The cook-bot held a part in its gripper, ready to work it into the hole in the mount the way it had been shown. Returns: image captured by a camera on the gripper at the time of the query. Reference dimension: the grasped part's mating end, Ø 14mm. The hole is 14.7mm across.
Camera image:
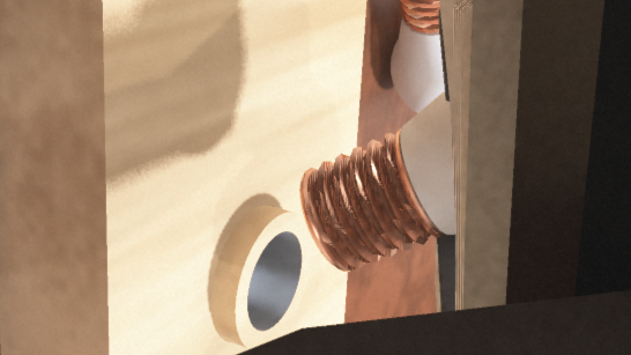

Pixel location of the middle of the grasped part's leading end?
(326, 221)
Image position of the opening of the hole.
(275, 281)
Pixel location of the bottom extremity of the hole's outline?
(260, 331)
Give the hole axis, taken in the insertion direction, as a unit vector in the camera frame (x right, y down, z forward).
[-0.87, -0.21, 0.45]
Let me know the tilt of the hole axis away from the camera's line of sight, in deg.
62.7 deg
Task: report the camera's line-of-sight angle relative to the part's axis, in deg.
68.1 deg
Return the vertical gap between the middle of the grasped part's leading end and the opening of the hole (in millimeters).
13 mm
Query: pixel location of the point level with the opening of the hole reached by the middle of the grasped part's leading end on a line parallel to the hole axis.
(239, 196)
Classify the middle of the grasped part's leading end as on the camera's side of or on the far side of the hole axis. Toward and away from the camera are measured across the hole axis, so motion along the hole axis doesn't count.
camera's side
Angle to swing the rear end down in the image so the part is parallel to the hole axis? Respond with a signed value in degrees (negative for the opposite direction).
+34.6
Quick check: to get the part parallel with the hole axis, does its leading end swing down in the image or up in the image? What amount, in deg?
up, 34.6 deg
